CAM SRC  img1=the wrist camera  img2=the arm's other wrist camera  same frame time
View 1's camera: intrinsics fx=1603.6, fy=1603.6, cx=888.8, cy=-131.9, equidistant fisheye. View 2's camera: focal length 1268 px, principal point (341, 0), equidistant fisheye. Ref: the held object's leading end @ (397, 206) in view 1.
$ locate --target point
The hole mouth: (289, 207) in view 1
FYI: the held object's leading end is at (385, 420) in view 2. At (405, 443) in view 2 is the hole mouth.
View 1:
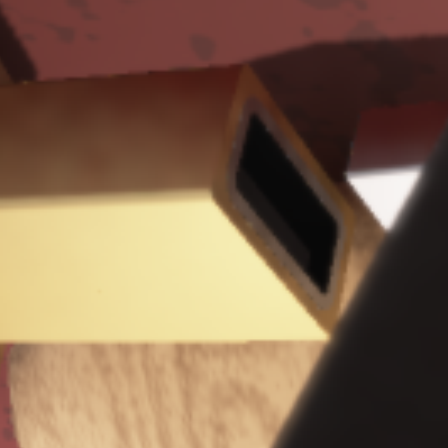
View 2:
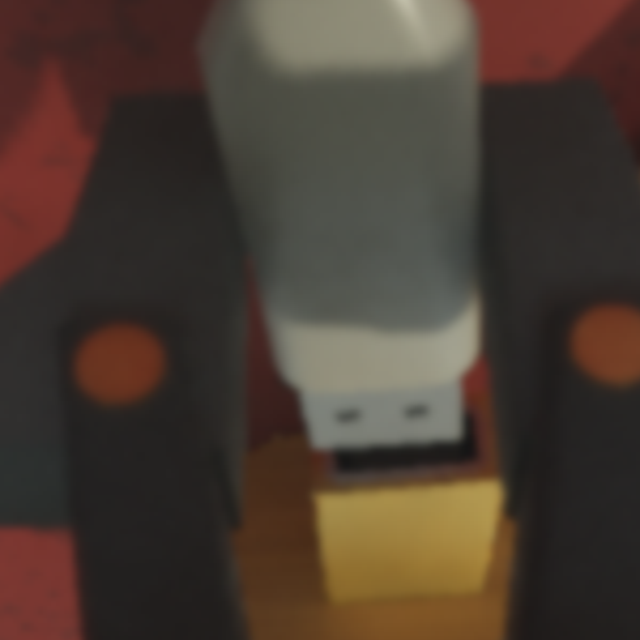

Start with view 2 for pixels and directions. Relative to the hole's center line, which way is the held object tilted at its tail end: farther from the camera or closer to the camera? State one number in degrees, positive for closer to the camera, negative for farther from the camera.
1
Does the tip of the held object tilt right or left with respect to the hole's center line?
right
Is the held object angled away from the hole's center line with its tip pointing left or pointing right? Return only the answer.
right
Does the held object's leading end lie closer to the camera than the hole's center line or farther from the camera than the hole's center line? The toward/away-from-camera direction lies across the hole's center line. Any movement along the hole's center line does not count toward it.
closer
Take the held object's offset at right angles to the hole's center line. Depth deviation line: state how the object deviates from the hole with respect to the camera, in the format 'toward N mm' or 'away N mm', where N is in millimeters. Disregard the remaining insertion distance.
toward 2 mm
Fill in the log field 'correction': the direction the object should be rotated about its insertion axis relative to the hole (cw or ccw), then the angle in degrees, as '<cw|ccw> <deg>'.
ccw 2
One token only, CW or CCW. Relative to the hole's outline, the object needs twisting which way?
CCW
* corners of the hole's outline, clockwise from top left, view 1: (251, 107), (339, 226), (325, 299), (232, 185)
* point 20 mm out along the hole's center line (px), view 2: (408, 327)
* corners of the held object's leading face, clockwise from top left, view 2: (311, 401), (456, 391), (460, 439), (312, 449)
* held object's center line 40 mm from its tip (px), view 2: (346, 103)
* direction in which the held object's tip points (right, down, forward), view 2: [0.08, 0.71, 0.70]
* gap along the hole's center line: 8 mm
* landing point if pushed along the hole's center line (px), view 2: (385, 460)
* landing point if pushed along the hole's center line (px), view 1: (270, 213)
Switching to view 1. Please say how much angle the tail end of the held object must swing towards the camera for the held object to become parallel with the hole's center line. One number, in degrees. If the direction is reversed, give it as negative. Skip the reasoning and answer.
-3
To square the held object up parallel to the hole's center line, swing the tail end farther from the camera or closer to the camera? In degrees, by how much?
farther, 3°
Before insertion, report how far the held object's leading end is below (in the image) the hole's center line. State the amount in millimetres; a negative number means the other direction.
0
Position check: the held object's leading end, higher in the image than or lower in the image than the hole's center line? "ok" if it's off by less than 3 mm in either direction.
ok
